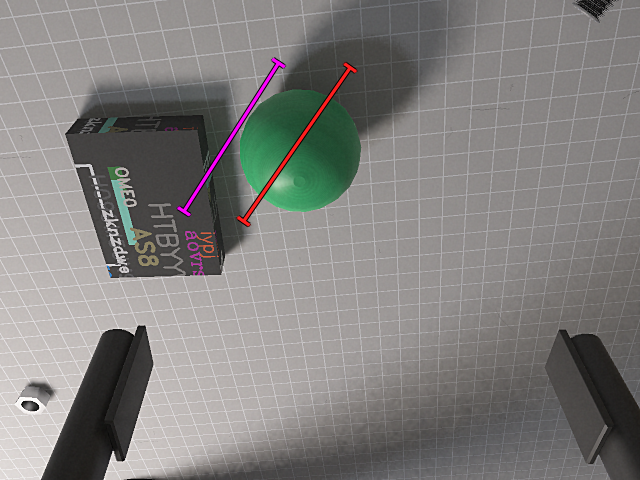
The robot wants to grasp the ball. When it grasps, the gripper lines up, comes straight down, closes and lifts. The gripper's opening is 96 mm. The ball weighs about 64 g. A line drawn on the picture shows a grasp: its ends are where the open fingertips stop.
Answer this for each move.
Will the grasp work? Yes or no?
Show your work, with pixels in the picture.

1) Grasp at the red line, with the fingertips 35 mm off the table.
Open fingertips: (243, 221) and (350, 67)
Way in: clear.
The fingers overlap it by 24 mm from their tips.
Width at the pads: 56 mm
Once gripped, the pads press on it about 10° from head-on.
Weight: about 64 g
Center of mass: (300, 151), 5 mm horizontally from the middle of where it's gripped
The pads can hold that.
Answer: Yes
